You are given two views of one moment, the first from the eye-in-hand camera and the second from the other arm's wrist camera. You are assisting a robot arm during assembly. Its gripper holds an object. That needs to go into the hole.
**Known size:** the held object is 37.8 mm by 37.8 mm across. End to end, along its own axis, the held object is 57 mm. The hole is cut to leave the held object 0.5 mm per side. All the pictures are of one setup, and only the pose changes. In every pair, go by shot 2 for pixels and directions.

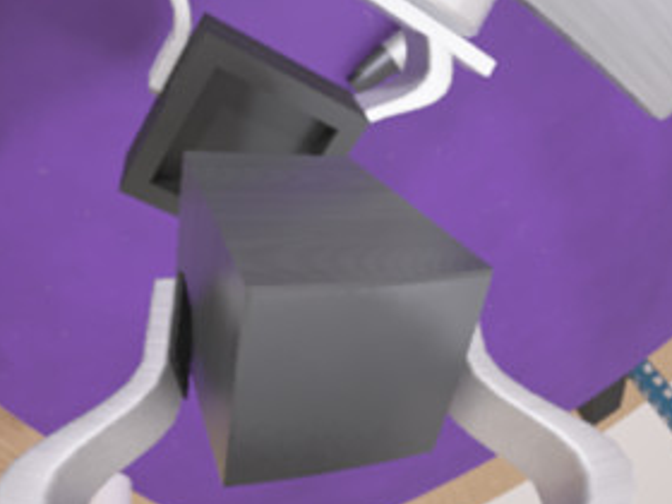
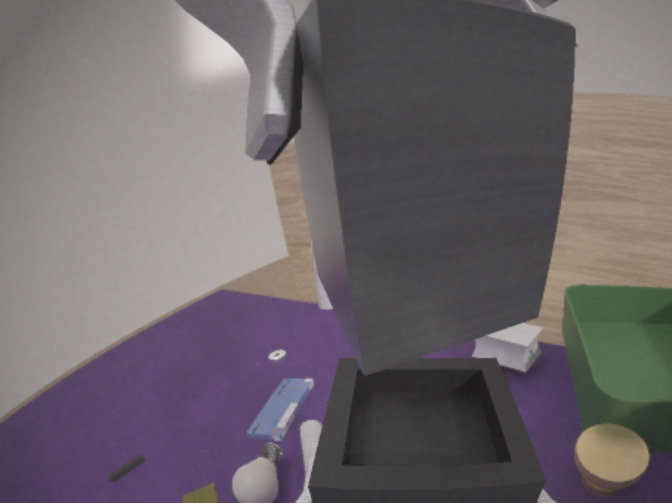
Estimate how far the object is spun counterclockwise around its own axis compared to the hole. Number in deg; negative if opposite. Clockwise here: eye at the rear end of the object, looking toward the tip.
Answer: 22
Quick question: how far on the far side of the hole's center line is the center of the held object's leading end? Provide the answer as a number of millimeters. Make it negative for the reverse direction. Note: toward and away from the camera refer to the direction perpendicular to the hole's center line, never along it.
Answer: 2.0
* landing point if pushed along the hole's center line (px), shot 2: (414, 405)

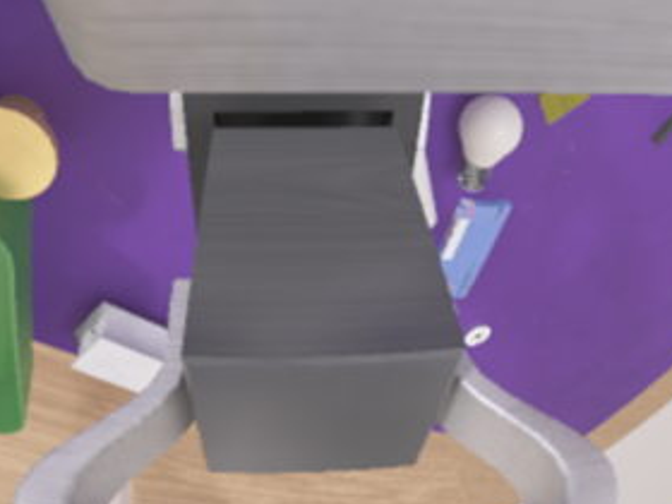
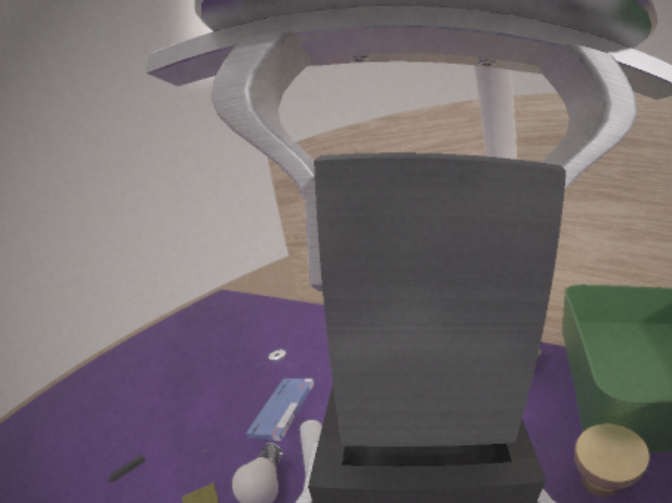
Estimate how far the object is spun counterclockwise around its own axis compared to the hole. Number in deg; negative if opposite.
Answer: 0
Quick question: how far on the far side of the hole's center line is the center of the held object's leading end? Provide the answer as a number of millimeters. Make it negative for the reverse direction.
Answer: 0.0
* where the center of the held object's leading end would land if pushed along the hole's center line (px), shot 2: (423, 410)

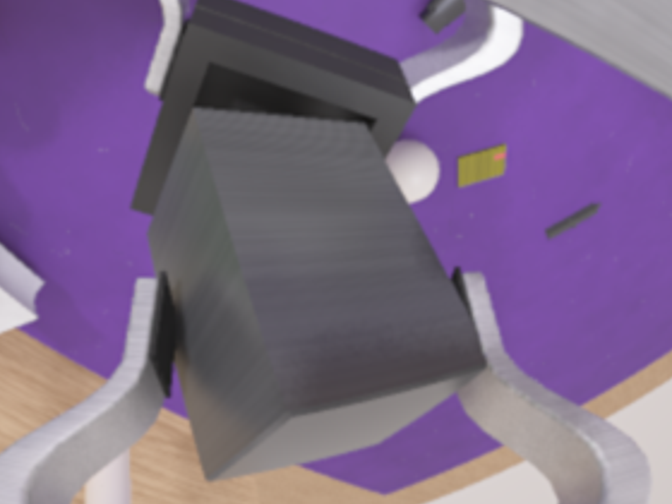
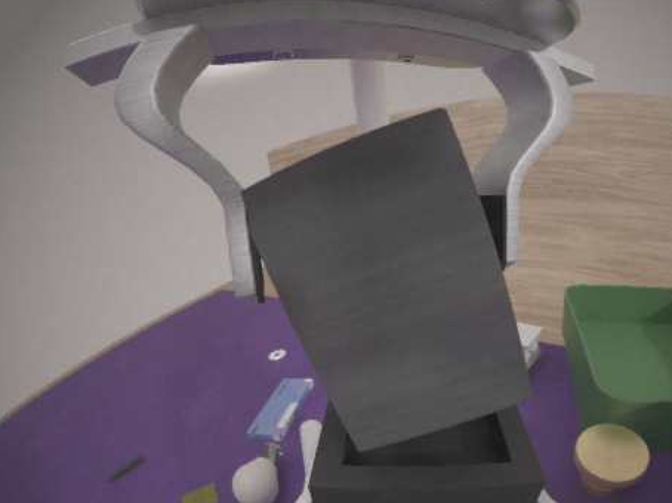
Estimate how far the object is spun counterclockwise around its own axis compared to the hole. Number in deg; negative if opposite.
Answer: 1
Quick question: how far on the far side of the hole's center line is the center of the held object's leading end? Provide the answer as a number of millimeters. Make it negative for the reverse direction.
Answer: -0.2
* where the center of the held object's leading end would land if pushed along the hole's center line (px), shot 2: (435, 411)

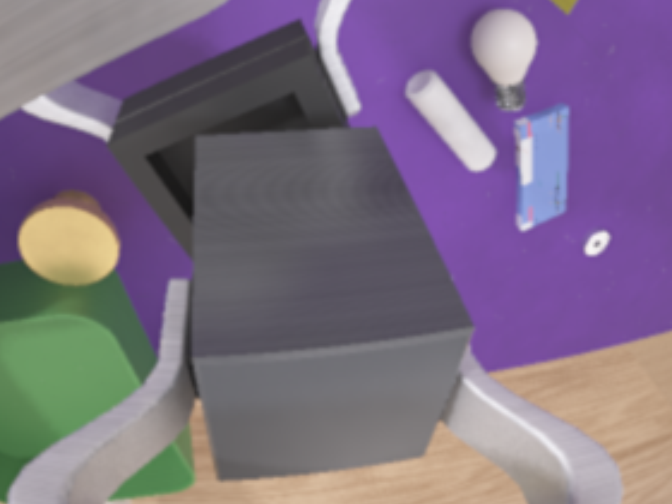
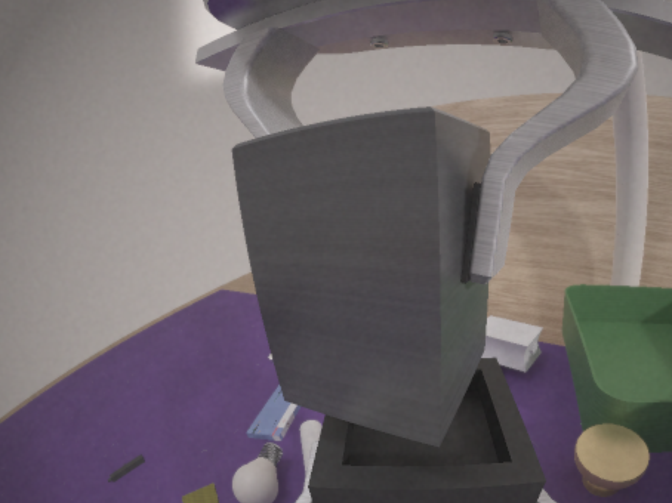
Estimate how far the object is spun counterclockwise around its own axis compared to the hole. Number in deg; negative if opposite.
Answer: -25
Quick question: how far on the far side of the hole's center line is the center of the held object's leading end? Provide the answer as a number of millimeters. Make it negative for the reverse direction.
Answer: -0.4
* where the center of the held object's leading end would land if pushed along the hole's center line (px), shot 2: (392, 410)

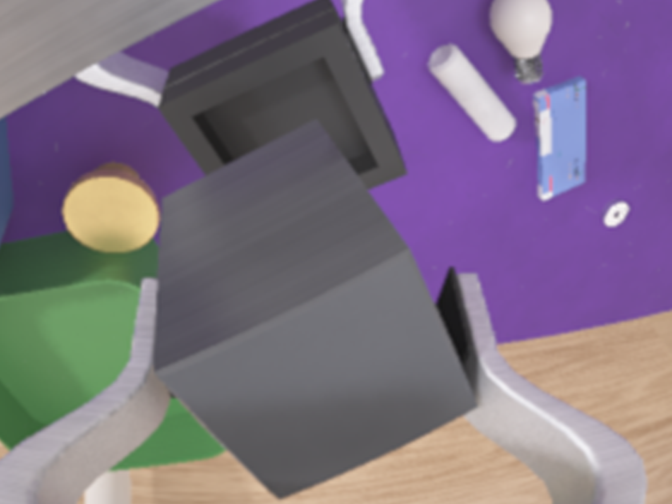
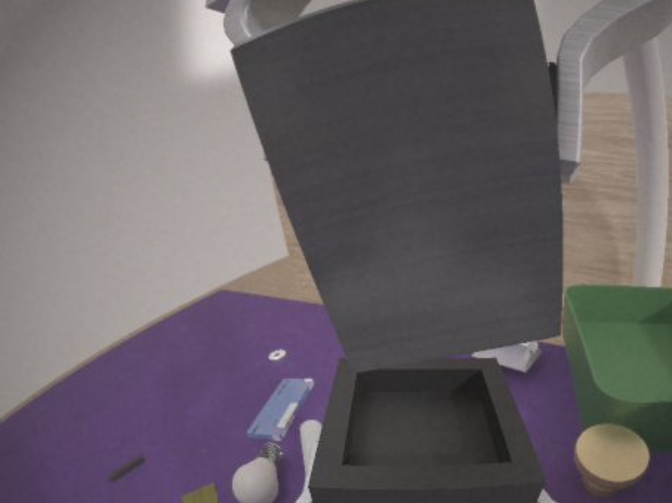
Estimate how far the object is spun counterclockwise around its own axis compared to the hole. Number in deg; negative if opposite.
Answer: -2
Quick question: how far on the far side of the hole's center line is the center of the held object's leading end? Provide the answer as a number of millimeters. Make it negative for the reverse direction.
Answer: -0.2
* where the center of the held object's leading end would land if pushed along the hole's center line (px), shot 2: (438, 411)
